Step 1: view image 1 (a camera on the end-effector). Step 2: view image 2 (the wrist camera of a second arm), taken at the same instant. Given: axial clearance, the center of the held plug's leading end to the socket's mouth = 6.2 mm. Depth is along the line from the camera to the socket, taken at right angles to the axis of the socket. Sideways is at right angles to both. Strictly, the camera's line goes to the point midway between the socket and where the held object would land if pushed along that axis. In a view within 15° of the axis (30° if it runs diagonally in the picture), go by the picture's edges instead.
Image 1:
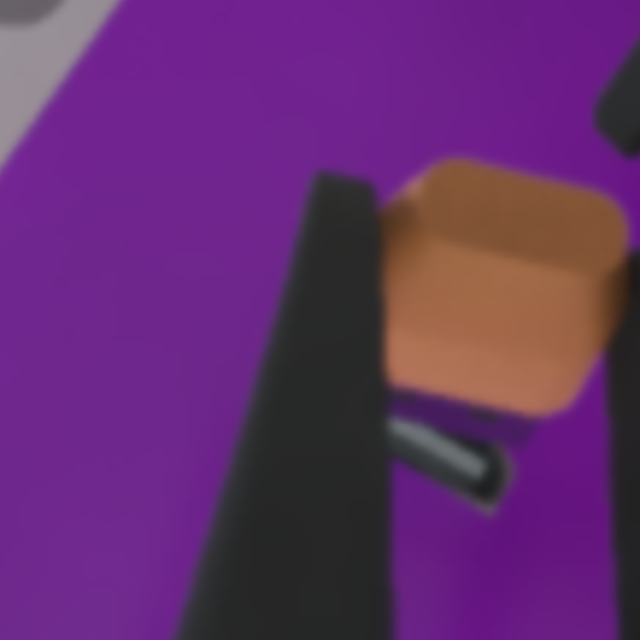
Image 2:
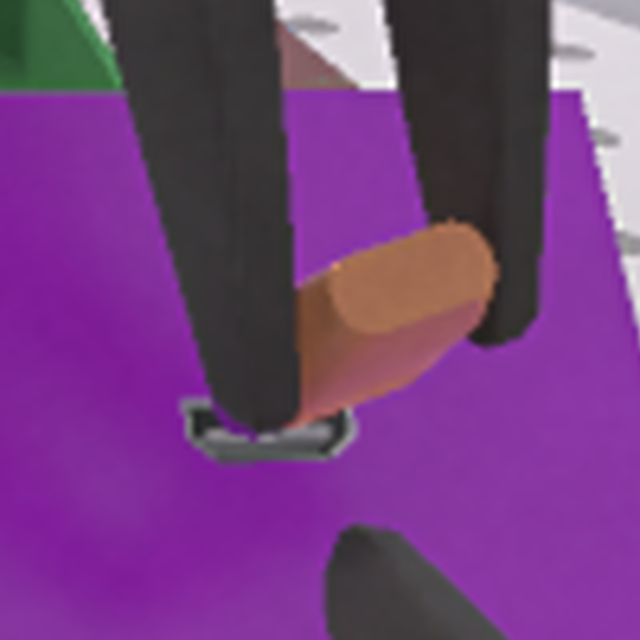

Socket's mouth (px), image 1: [420, 430]
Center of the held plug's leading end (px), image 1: [435, 402]
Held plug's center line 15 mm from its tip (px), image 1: [479, 310]
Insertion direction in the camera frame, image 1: [-0.22, 0.41, 0.88]
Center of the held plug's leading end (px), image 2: [291, 401]
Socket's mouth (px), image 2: [271, 429]
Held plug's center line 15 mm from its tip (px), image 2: [352, 339]
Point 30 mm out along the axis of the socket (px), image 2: [379, 274]
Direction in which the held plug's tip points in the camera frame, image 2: [-0.22, 0.32, 0.92]
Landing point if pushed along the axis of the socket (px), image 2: [271, 429]
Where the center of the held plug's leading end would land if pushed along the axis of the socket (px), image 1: [420, 430]

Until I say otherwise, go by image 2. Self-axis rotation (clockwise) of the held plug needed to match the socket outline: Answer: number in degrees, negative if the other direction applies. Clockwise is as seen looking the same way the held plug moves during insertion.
18

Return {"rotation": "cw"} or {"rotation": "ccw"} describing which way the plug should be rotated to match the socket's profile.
{"rotation": "cw"}

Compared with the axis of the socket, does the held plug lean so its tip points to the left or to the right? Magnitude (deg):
2° left

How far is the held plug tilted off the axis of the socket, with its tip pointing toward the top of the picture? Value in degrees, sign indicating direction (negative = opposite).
5

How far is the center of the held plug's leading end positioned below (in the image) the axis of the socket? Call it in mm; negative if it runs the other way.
0
